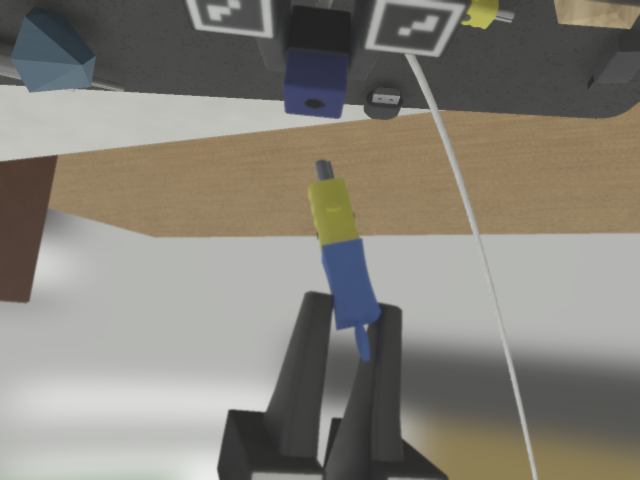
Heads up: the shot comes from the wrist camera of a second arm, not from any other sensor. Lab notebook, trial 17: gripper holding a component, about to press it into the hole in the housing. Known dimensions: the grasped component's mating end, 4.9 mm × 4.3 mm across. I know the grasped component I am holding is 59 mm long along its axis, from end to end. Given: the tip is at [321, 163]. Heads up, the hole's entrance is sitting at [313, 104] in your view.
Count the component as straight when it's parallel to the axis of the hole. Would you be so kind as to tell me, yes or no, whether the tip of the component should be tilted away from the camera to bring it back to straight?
No
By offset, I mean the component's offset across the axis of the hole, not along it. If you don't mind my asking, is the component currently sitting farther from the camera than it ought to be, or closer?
farther
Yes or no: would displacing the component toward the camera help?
Yes
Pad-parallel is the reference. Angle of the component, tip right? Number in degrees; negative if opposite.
-13.9
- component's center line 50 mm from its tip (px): [358, 327]
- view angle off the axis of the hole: 60.3 deg
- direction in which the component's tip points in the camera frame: [-0.20, -0.90, 0.39]
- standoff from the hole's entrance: 8.0 mm
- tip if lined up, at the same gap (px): [311, 132]
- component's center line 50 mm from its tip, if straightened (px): [307, 334]
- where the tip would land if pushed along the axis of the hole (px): [323, 138]
